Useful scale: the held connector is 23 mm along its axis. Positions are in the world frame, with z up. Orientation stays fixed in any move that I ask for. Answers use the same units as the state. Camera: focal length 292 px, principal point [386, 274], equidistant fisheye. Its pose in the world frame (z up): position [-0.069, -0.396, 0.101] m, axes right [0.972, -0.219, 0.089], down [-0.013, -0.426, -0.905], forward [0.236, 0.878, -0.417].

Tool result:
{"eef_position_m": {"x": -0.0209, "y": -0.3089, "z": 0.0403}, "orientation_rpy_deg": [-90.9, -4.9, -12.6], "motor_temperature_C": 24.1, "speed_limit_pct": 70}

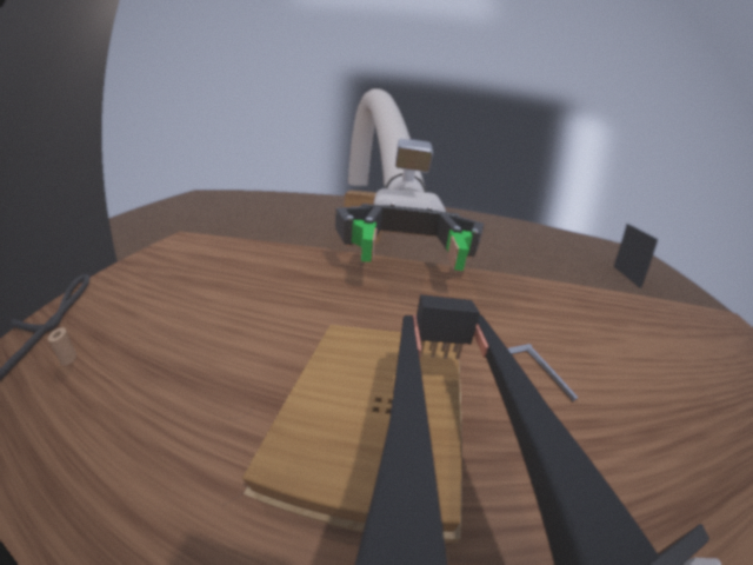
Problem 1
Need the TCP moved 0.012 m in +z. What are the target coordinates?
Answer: {"x": -0.0209, "y": -0.3089, "z": 0.0523}
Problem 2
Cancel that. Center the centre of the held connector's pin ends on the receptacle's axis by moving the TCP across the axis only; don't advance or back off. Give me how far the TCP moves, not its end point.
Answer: {"x": -0.0199, "y": -0.0136, "z": -0.0012}
